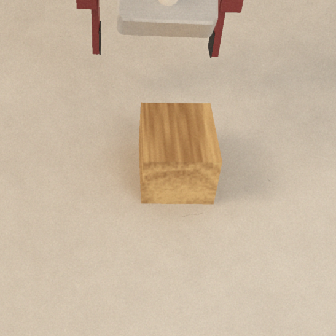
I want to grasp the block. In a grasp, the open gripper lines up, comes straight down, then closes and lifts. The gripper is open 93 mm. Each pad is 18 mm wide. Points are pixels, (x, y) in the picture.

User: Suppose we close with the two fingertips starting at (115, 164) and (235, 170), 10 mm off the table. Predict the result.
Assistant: It's held firmly, and lifts cleanly.
